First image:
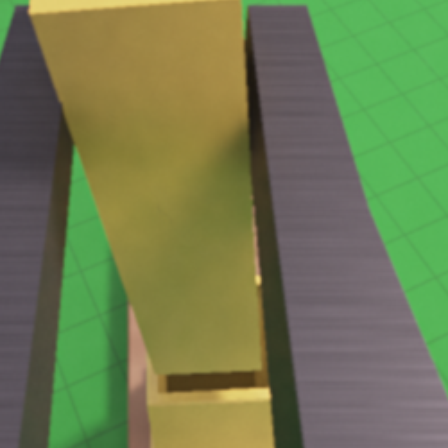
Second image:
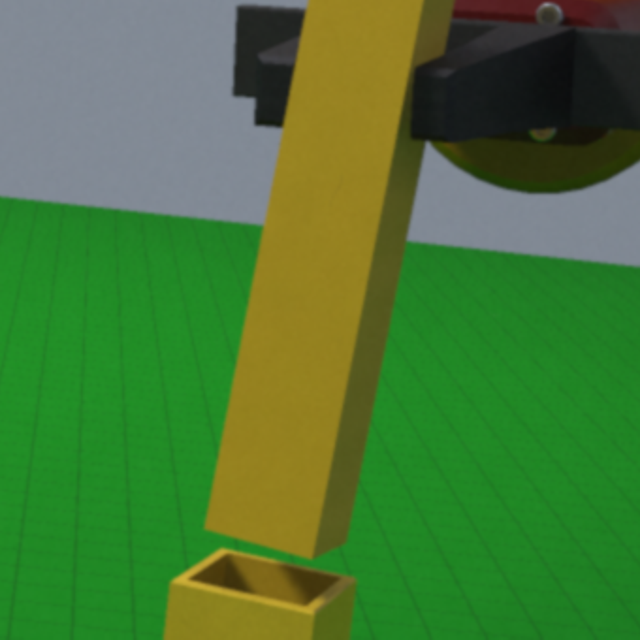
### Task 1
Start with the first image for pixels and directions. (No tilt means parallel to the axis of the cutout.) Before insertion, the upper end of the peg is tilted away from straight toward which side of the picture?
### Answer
Left
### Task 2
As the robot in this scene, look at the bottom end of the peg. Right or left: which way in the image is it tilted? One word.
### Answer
right
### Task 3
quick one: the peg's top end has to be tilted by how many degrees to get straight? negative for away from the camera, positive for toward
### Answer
-4°
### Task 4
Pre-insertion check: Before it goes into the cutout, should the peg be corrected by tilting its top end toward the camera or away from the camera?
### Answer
Its top end should be tilted 4° away from the camera.
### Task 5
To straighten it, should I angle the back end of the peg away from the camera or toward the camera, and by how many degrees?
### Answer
Away from the camera, 4 degrees
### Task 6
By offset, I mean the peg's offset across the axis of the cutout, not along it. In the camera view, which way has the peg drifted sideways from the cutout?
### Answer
To the left
